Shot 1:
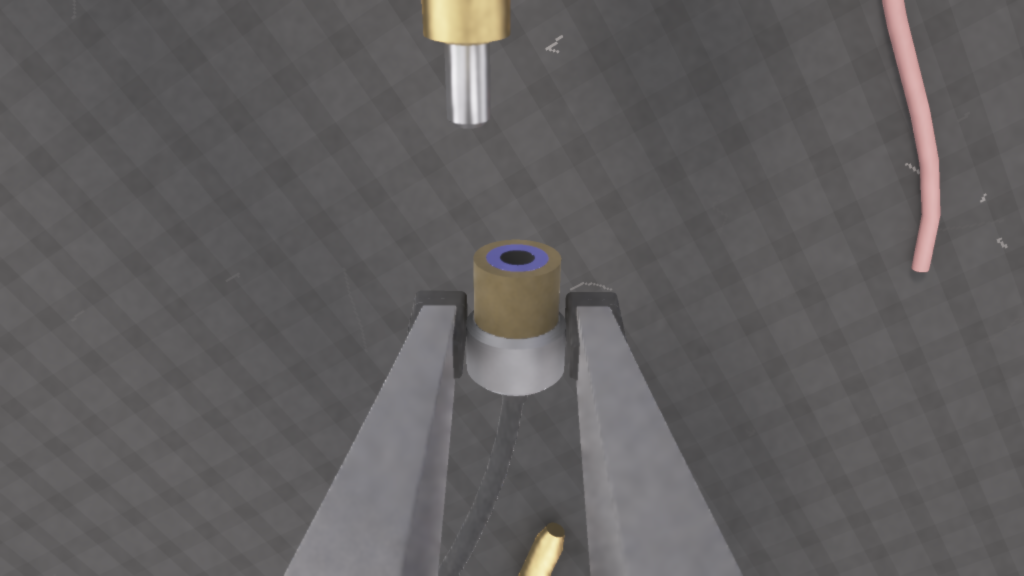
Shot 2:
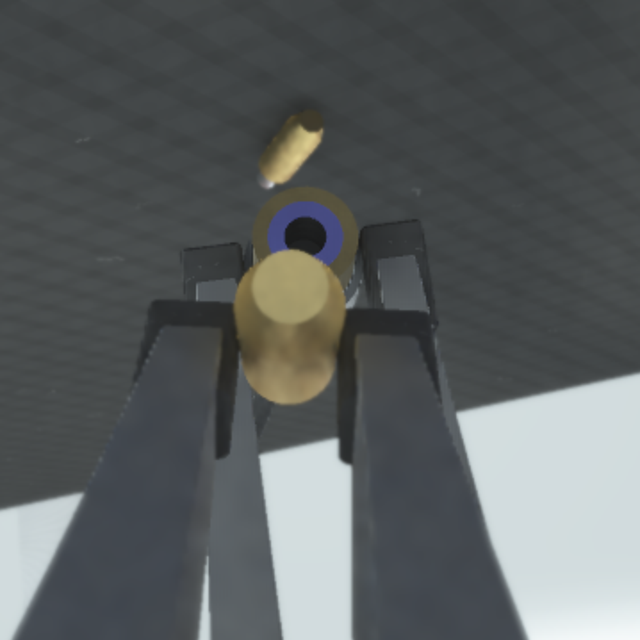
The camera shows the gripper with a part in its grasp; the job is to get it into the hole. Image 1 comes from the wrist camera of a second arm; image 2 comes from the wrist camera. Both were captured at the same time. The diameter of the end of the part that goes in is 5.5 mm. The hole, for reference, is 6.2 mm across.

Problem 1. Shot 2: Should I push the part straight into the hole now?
No. Move the part 2.8 mm to the right and 27.7 mm toward the top of the picture. Then push it straight in.
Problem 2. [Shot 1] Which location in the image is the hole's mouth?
(517, 257)
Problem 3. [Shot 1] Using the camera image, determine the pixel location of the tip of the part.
(469, 123)
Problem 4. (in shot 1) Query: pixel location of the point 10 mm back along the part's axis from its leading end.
(467, 42)
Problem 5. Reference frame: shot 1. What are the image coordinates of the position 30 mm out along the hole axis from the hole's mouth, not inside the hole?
(520, 86)
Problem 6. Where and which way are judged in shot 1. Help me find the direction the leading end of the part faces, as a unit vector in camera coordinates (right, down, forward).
[0.00, 0.87, 0.49]
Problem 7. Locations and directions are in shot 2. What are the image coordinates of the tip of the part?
(288, 376)
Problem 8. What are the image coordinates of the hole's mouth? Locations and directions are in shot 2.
(305, 236)
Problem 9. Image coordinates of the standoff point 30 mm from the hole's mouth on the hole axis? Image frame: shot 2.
(310, 161)
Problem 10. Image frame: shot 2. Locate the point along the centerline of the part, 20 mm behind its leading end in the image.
(289, 340)
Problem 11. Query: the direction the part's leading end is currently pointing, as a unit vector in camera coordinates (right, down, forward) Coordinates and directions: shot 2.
[-0.01, 0.25, 0.97]
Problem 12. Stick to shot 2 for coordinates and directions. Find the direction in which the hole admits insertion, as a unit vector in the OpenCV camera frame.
[-0.02, 0.27, 0.96]
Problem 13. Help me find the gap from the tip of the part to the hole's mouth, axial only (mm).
31.6
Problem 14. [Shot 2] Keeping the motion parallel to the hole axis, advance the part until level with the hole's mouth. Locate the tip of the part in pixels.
(285, 424)
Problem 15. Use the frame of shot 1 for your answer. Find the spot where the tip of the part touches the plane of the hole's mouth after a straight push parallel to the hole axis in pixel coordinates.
(471, 337)
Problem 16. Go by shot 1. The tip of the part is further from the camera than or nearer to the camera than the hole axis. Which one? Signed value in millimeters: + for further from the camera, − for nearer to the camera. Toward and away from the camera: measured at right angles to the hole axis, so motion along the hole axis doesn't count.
-26.9
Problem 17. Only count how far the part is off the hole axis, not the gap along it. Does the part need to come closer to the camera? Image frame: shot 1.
No.
